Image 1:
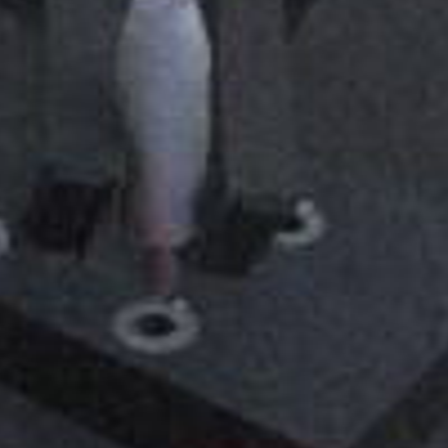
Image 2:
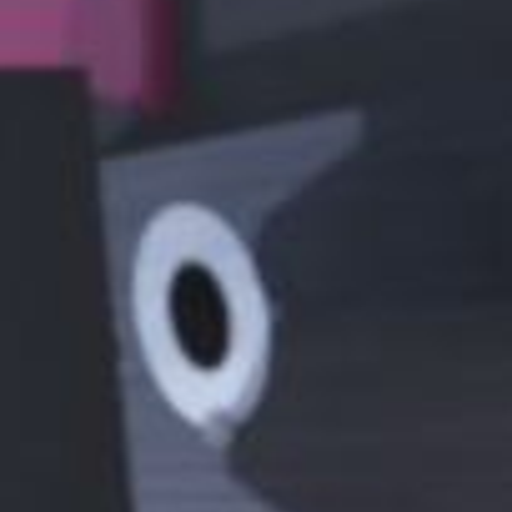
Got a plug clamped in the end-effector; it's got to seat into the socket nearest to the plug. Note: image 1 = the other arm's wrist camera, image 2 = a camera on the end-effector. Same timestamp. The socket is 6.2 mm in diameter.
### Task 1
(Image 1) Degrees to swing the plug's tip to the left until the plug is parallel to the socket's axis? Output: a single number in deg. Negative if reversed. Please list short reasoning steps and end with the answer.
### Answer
Tip at [160, 289]
30 mm back along its center line: [163, 96]
If it were straight, that would be at [167, 96]
The difference has a component of 4.1 px to the left
At about 7.81 px/mm, that's 4.1 / 7.81 = 0.5 mm
Its rear end leans asin(0.5 / 30) = 1° that way, so its tip points to the right
So: 1

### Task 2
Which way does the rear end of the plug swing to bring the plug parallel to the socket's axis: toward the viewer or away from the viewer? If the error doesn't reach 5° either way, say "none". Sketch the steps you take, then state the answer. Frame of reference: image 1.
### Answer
If it were straight, the plug would be seen about 55° from end-on
It's seen about 55° from end-on
Its rear end leans 55 - 55 = 0°
So: none
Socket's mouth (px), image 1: [154, 325]
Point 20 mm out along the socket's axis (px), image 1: [159, 203]
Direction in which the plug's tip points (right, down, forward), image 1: [0.04, 0.87, 0.49]
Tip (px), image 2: [104, 342]
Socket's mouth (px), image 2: [199, 315]
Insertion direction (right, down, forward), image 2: [0.86, -0.05, 0.51]
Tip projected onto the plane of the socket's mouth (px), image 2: [197, 323]
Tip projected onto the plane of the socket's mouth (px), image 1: [158, 325]
